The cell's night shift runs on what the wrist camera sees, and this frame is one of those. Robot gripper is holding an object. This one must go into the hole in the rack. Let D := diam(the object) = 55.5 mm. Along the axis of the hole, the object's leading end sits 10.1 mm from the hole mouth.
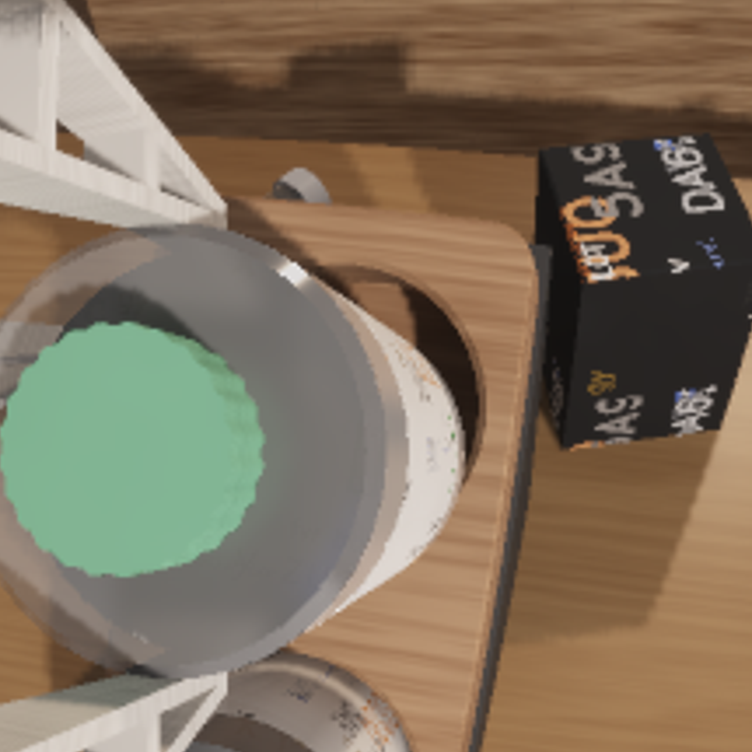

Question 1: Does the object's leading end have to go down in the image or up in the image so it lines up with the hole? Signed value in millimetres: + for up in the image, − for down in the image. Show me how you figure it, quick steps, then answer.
Leading end at (329, 454), hole at (335, 405)
Gap along the axis ≈ 10.1 mm
Pushed straight in, it lands at (340, 452)
Its miss has a component of 46.4 px down in the image
Scale that way ≈ 4.7 px/mm
Offset = 46.4 / 4.7 = 9.9 mm
Answer: 9.9
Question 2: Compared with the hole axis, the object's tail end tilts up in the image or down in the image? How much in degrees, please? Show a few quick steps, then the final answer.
Leading end at (329, 454)
50 mm back along its center line: (262, 452)
If it were straight, that would be at (260, 467)
The difference has a component of 14.6 px up in the image
At about 6.26 px/mm, that's 14.6 / 6.26 = 2.3 mm
Its tail end leans asin(2.3 / 50) = 3° that way, so its leading end points down in the image
Answer: Up, 3 degrees
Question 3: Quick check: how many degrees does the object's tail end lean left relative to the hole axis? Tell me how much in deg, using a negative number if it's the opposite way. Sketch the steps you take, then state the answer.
Leading end at (329, 454)
50 mm back along its center line: (262, 452)
If it were straight, that would be at (260, 467)
The difference has a component of 1.3 px right
At about 6.02 px/mm, that's 1.3 / 6.02 = 0.2 mm
Its tail end leans asin(0.2 / 50) = 0° that way
Answer: 0
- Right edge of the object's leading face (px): (455, 455)
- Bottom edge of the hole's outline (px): (334, 547)
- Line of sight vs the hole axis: 12 degrees
